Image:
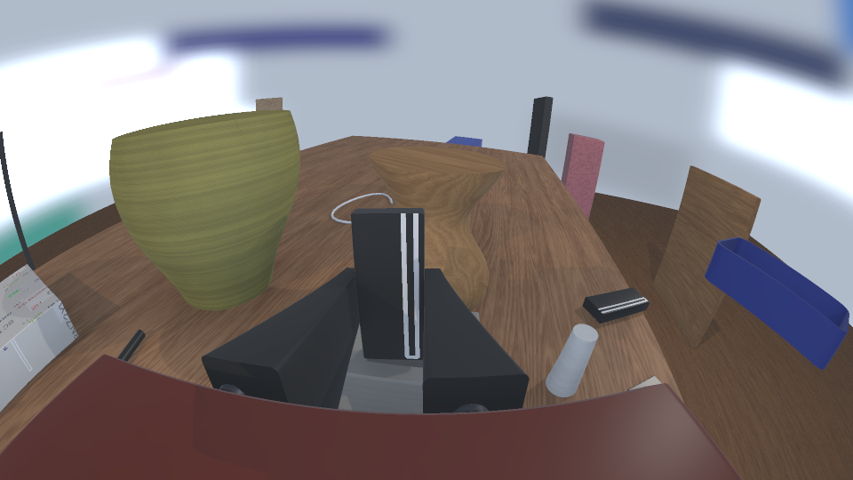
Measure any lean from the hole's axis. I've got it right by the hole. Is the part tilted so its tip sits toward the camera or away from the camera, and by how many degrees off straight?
Tip toward the camera, 8°

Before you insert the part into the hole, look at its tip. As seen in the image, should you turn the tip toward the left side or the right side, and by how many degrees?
The left side, 3 degrees

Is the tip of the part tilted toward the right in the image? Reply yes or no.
yes

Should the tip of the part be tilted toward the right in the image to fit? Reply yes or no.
no

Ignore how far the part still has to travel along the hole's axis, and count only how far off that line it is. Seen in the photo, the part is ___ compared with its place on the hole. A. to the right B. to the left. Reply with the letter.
B

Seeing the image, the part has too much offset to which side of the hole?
The left

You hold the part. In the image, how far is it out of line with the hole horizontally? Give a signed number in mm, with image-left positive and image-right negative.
+0.7 mm

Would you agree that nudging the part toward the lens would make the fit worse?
Yes

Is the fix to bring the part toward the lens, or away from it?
Away from the lens, 1.3 mm.

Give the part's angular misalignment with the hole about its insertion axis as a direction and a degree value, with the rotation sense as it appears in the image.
anticlockwise 4 deg

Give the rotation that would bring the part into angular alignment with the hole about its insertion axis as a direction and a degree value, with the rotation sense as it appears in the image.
clockwise 4 deg
